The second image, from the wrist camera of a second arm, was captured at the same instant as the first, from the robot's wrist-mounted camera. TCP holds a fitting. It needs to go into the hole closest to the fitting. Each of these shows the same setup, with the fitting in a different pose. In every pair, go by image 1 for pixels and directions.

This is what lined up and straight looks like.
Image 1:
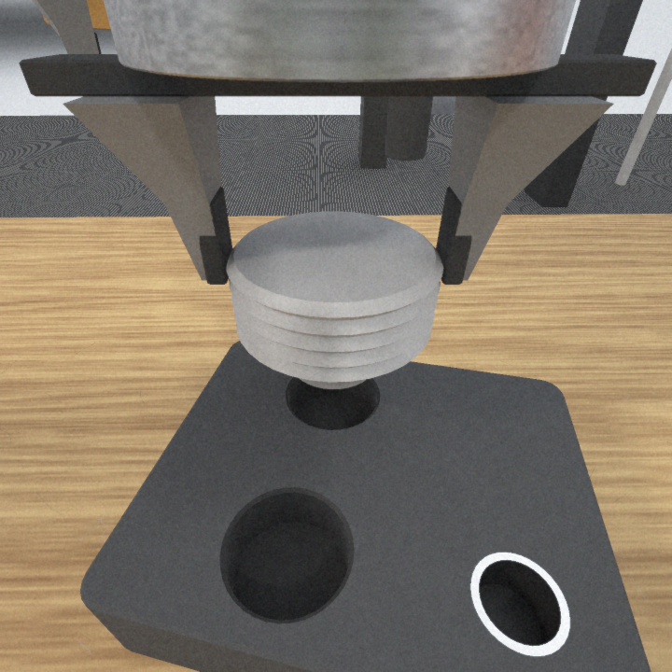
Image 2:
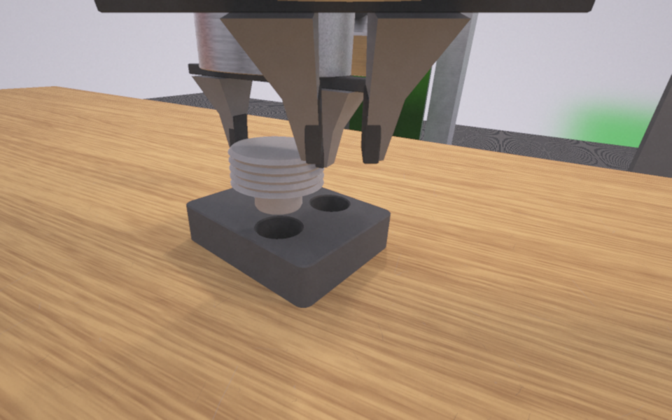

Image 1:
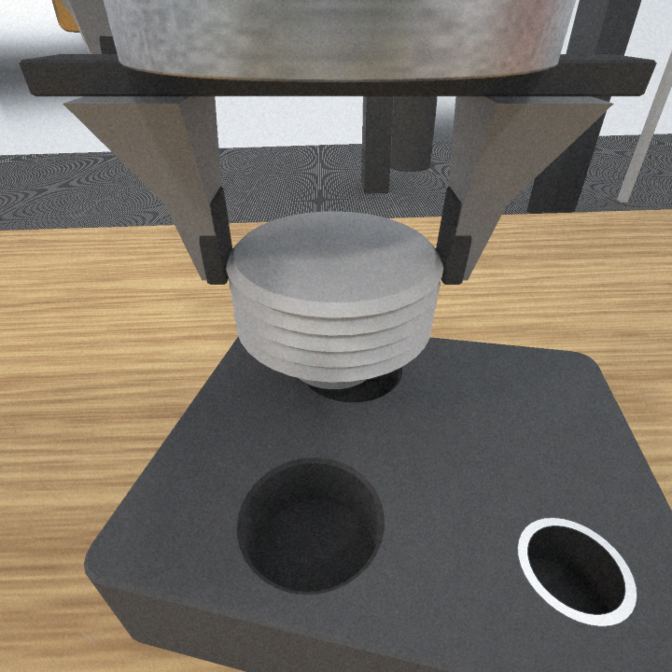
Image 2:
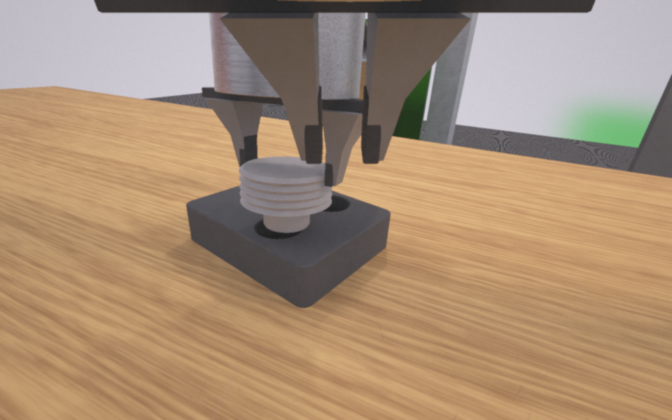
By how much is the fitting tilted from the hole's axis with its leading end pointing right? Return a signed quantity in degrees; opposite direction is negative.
-2
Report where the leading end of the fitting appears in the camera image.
(333, 358)

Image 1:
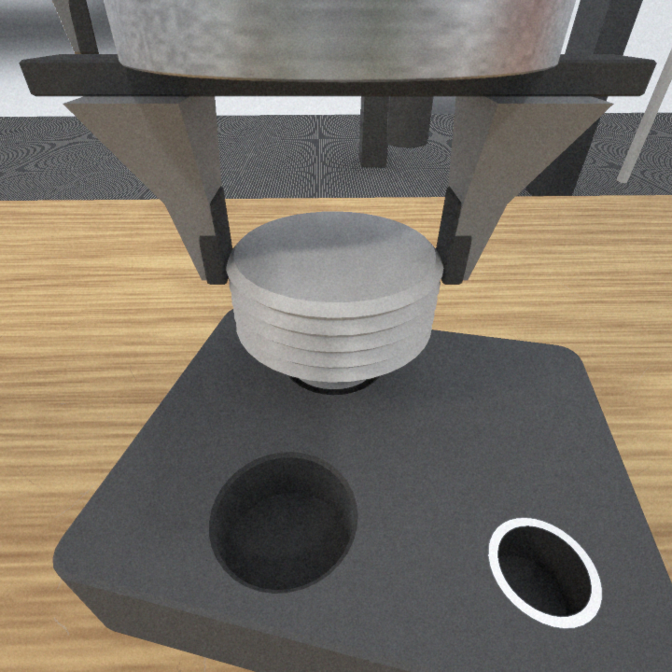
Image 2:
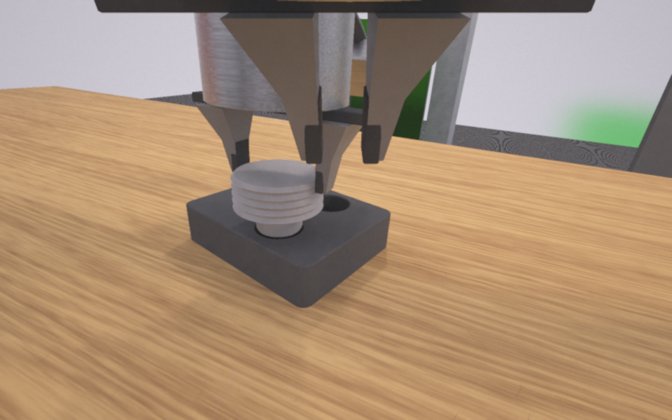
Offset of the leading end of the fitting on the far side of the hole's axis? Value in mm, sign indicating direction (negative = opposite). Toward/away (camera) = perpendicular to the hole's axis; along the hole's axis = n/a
0.0
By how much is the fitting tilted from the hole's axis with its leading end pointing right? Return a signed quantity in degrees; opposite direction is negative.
0
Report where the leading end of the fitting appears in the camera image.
(333, 358)

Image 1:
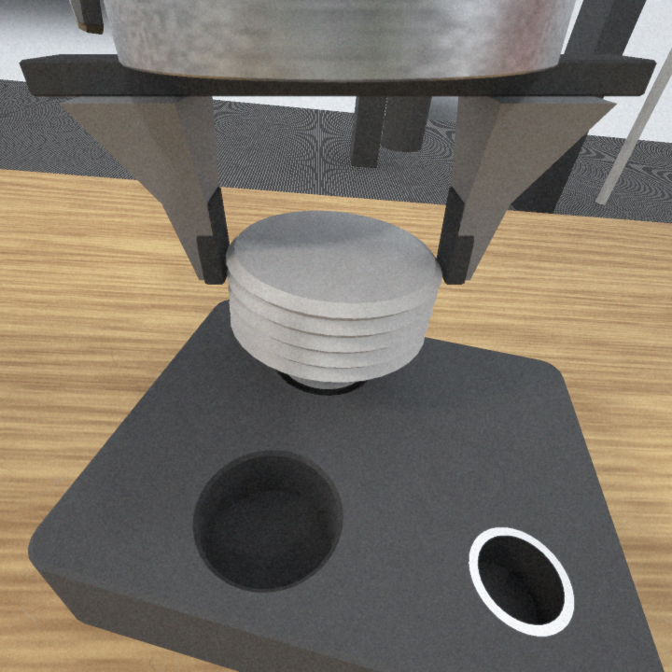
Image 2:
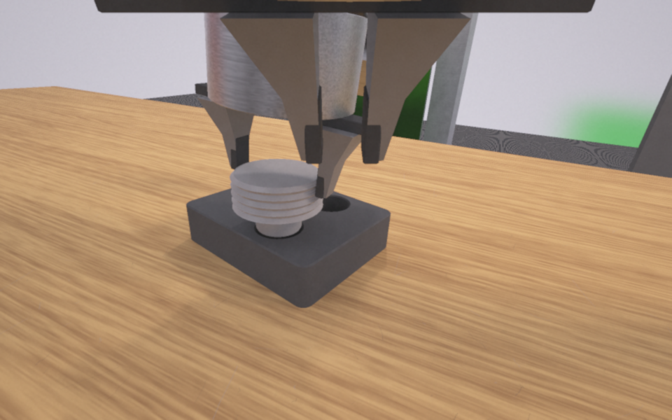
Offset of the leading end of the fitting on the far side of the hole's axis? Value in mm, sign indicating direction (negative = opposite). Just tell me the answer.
0.0
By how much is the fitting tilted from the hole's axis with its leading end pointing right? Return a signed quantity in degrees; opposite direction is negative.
0
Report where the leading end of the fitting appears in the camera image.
(324, 357)

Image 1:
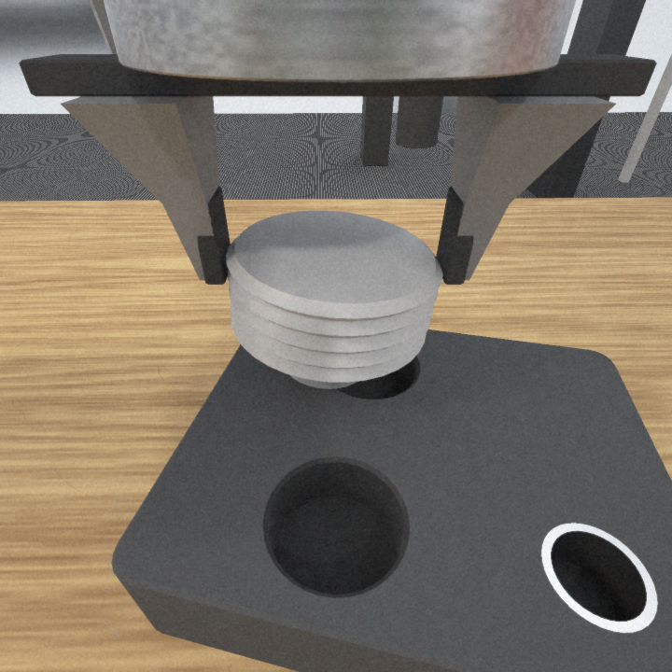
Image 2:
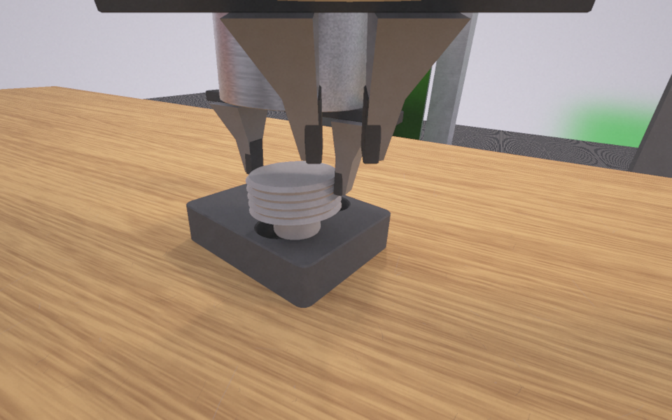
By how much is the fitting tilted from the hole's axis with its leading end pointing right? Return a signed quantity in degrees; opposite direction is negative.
-4
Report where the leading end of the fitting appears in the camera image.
(325, 357)
